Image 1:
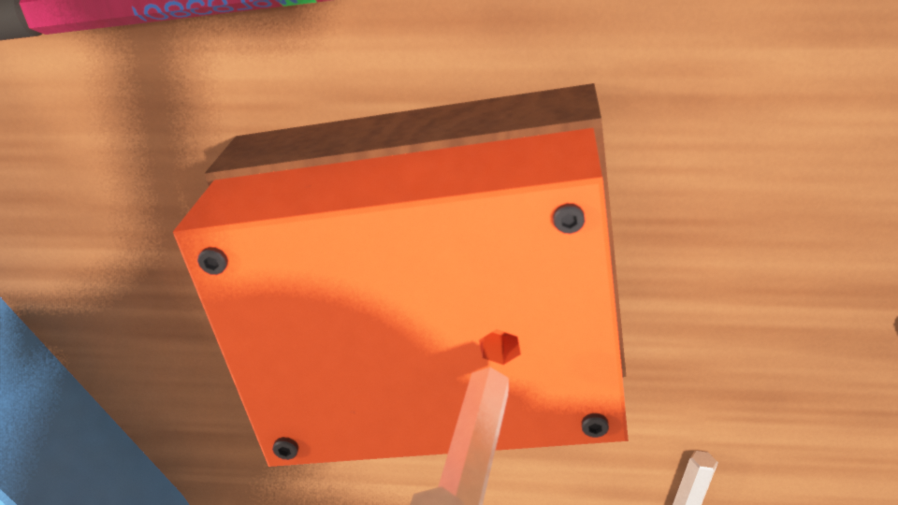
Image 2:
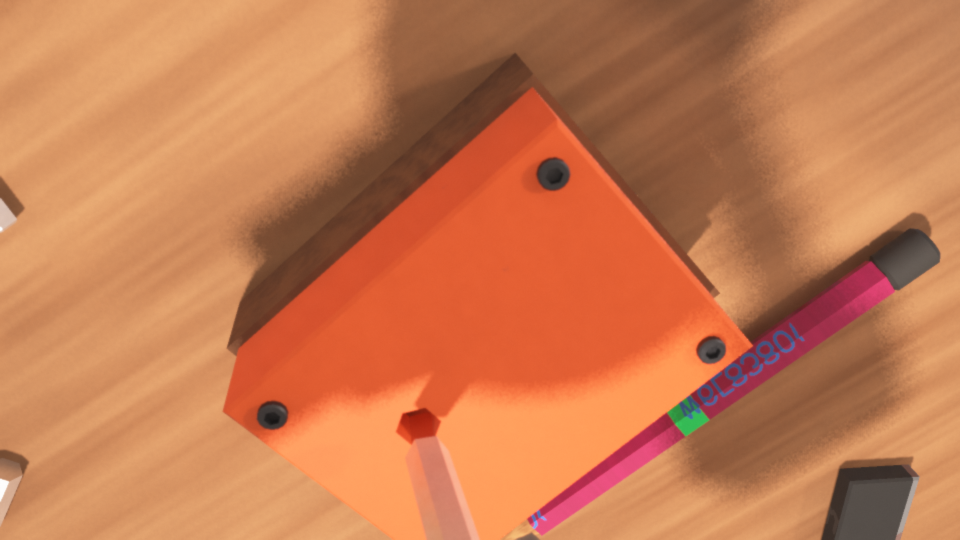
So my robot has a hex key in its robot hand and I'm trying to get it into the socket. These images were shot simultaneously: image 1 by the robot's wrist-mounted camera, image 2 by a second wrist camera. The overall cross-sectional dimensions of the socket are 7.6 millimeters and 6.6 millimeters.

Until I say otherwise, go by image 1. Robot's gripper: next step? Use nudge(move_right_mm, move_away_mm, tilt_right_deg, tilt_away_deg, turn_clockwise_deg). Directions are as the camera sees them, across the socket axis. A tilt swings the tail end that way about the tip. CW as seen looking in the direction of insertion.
nudge(1.2, -0.6, 7, -1, -10)
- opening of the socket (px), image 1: (499, 347)
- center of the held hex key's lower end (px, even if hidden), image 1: (490, 382)
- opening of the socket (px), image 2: (418, 426)
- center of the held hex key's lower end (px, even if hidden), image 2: (426, 452)
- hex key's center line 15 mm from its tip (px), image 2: (444, 512)
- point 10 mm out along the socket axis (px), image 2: (422, 465)
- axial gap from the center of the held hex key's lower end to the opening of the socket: 8.4 mm
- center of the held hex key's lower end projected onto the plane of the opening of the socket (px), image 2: (422, 420)
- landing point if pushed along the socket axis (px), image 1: (492, 349)
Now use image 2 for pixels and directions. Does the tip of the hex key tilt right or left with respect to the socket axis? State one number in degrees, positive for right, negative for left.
-6
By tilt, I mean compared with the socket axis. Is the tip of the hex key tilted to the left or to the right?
The tip is tilted to the left.
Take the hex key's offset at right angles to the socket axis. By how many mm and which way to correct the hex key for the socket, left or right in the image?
0.8 mm left
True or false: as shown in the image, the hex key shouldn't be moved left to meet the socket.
False
